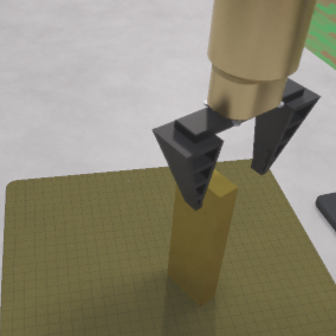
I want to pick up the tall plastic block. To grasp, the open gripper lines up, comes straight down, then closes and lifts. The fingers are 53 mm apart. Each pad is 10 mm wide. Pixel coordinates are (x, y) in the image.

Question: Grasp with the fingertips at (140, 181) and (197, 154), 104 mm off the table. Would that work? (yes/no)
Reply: no
